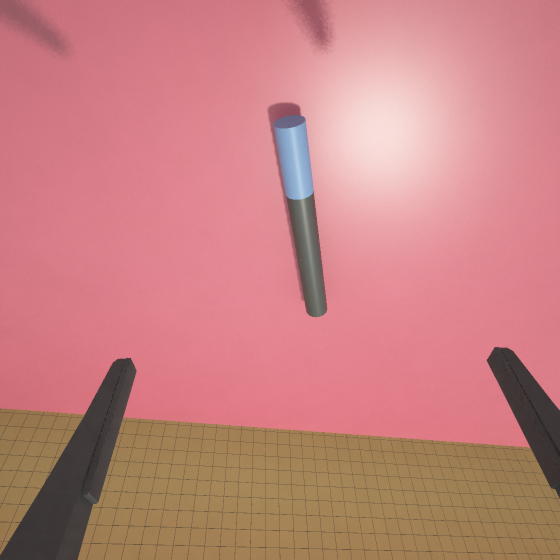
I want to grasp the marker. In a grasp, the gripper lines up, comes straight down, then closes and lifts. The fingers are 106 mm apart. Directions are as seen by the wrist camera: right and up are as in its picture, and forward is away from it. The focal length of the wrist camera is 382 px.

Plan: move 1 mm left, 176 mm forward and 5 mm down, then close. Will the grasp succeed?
No

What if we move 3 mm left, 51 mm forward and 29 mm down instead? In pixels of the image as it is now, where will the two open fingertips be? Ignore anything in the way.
(173, 406) and (418, 398)

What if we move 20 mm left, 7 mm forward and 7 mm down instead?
(78, 379) and (413, 369)

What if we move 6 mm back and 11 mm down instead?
(126, 407) and (501, 396)
